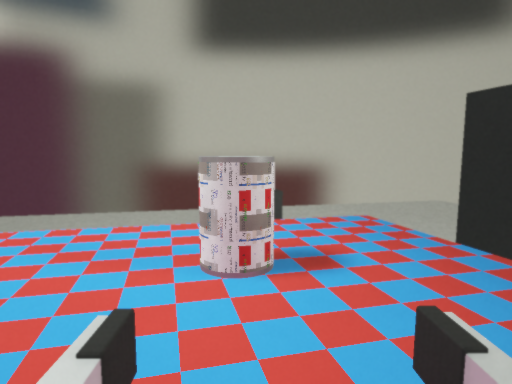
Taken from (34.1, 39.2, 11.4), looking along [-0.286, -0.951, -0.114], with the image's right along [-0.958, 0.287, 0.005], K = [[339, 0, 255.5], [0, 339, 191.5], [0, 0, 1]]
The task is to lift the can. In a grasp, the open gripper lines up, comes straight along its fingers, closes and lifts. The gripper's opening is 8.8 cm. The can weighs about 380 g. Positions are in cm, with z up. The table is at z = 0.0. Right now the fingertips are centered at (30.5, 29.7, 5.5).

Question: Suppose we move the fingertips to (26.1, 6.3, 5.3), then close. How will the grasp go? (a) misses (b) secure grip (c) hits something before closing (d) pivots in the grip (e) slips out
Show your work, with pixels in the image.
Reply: Open fingertips: (194, 213) and (281, 212)
Their height above the table: 5.3 cm
Way in: clear.
The fingers overlap it by 4.1 cm from their tips.
Width at the pads: 7.3 cm
Once gripped, the pads press on it head-on.
Weight: about 380 g
Center of mass: (236, 211)
The pads can hold that.
Answer: b

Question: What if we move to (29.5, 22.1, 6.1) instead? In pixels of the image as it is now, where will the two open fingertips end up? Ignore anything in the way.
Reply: (163, 251) and (327, 250)

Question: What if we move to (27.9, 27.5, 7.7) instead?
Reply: (207, 247) and (430, 246)

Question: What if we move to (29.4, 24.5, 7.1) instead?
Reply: (165, 245) and (353, 244)

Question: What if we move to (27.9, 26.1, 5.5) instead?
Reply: (203, 288) and (403, 286)
